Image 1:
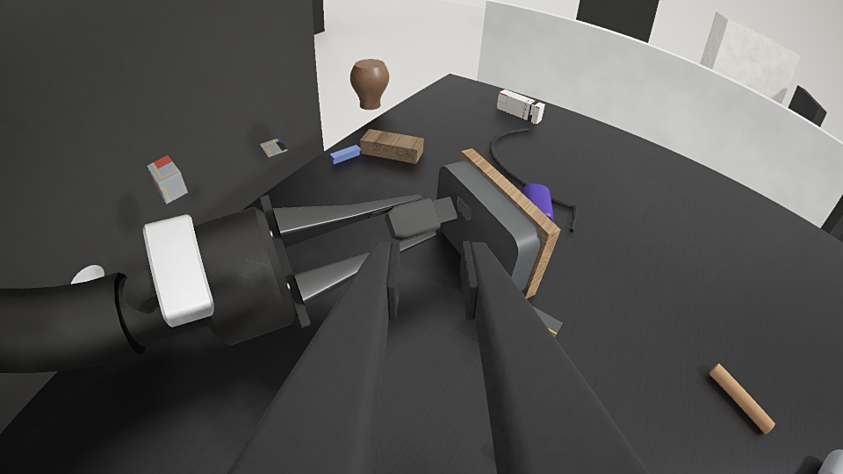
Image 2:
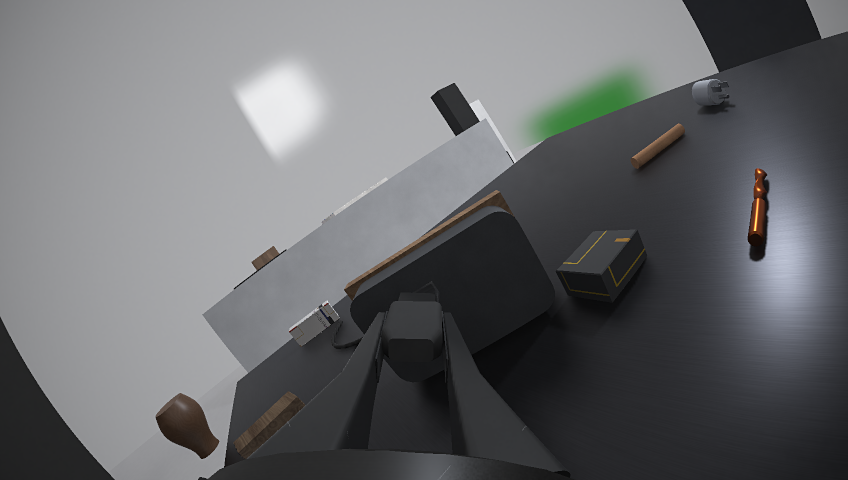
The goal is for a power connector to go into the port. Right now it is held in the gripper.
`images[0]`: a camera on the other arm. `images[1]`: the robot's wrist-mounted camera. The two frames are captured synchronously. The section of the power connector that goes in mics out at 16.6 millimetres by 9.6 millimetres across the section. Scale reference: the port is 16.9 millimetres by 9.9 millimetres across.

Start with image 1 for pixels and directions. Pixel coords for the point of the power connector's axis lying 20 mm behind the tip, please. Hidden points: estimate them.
(427,215)

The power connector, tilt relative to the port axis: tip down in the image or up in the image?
Down

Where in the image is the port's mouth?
(463,209)

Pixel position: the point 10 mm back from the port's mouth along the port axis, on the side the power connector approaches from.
(452,213)

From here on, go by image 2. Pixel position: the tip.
(417,301)

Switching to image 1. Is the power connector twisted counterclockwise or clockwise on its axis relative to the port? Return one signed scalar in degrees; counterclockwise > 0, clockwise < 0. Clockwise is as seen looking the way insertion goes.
-32.8

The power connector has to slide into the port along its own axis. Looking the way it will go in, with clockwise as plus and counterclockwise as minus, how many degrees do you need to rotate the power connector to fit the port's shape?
-32.8°

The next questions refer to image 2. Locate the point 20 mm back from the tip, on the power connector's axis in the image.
(415,318)

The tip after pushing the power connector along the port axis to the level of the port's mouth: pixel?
(418,293)

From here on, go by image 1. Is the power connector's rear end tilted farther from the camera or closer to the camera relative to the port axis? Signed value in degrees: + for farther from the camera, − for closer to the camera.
-1.7

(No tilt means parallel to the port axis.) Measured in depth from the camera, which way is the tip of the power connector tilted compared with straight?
Away from the camera

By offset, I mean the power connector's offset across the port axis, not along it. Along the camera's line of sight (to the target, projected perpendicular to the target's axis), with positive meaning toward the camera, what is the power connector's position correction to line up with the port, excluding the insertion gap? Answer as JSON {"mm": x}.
{"mm": -2.8}

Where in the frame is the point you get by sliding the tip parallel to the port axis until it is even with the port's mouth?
(464,205)

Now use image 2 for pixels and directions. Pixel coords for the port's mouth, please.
(422,299)

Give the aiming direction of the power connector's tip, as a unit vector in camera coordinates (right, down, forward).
[0.03, -0.20, 0.98]

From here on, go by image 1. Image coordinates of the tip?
(451,209)

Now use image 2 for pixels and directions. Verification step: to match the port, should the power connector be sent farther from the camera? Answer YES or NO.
YES
